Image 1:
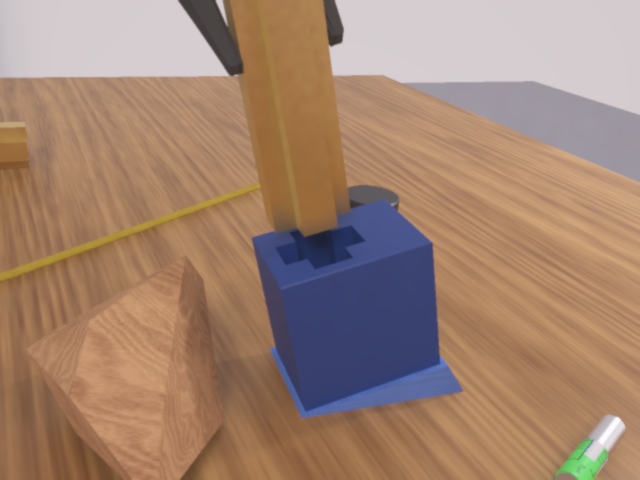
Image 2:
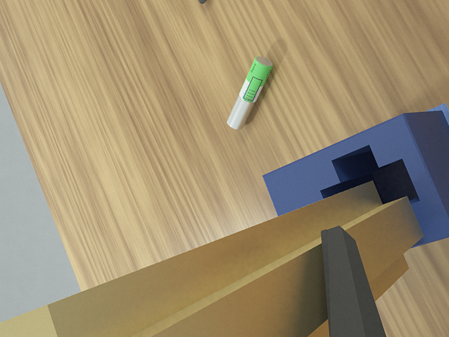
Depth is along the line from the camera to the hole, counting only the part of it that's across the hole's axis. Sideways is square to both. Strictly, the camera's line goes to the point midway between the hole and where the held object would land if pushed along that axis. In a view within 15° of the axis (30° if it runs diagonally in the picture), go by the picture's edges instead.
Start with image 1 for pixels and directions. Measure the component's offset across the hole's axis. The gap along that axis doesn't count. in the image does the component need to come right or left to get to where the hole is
right
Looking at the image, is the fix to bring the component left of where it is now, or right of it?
The fix is to bring it right.
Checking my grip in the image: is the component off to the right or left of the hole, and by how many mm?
Left, 3 mm
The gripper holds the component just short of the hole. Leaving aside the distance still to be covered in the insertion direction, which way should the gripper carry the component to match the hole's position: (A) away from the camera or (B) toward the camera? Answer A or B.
B
